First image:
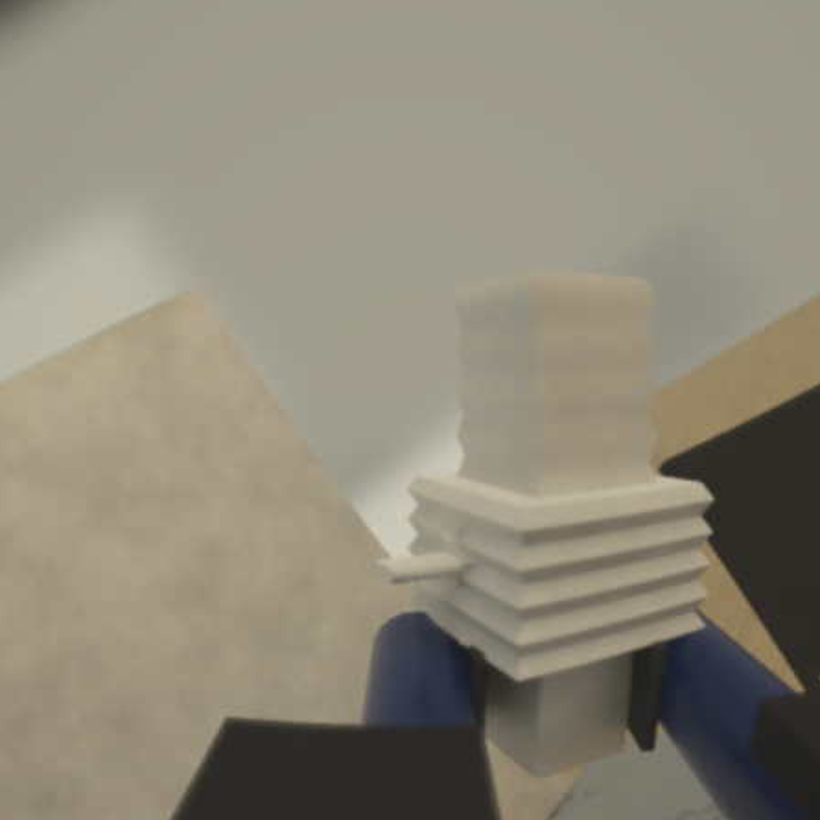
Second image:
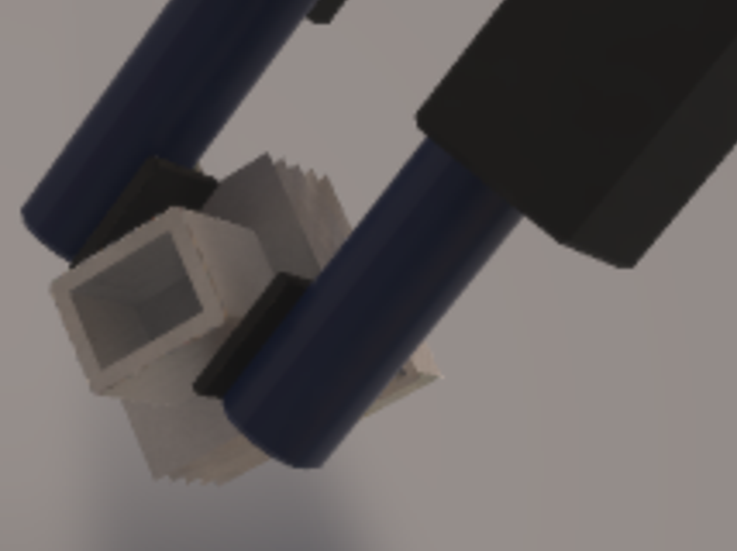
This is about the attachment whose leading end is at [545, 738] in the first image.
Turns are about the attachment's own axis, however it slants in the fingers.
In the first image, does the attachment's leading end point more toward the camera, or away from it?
away
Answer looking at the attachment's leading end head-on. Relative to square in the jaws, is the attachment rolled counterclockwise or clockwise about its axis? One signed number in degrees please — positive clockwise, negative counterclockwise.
23
